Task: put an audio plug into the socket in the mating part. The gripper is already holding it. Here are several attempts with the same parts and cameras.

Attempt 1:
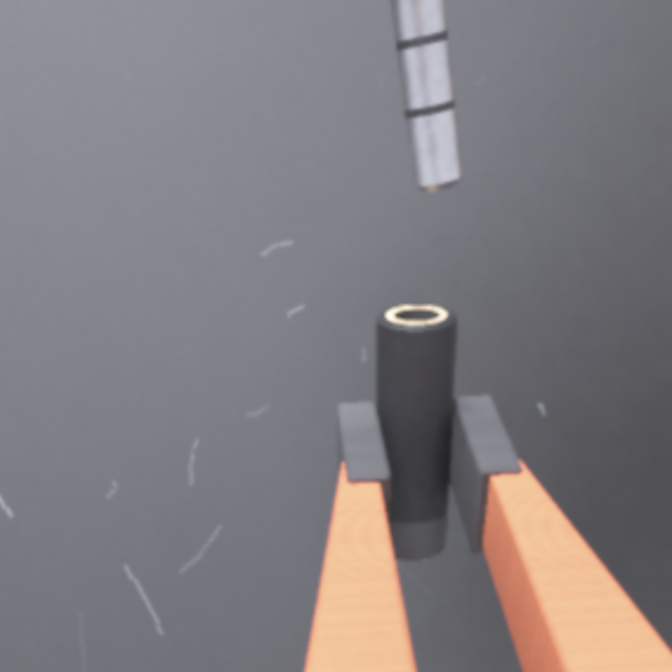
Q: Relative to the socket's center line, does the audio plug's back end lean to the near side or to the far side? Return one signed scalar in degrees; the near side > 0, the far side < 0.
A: -1
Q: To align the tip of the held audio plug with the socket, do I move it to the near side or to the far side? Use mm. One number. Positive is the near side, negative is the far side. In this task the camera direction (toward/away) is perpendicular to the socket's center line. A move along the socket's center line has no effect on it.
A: 1
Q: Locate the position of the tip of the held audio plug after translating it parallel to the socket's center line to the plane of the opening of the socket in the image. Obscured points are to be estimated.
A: (434, 313)

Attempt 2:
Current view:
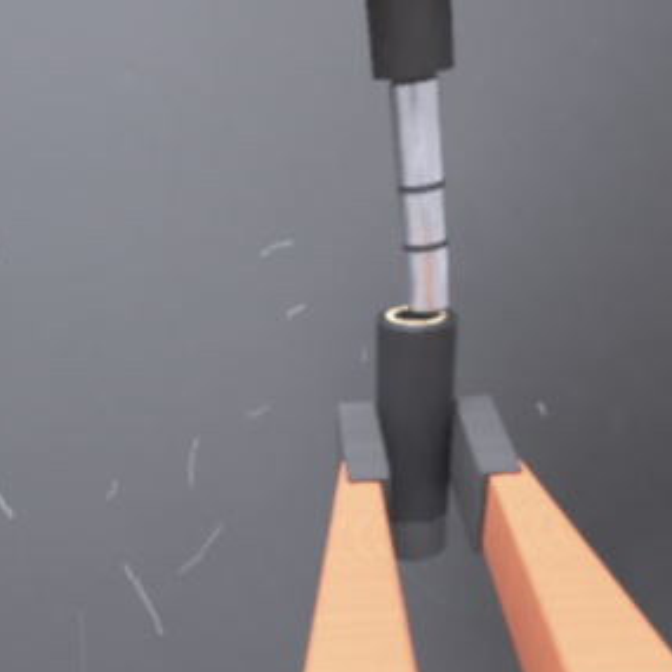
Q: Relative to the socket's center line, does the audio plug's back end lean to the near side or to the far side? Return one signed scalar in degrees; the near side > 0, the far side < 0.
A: 2
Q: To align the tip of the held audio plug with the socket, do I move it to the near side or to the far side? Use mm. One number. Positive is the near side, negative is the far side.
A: 1
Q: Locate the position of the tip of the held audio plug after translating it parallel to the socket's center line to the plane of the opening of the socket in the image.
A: (429, 312)
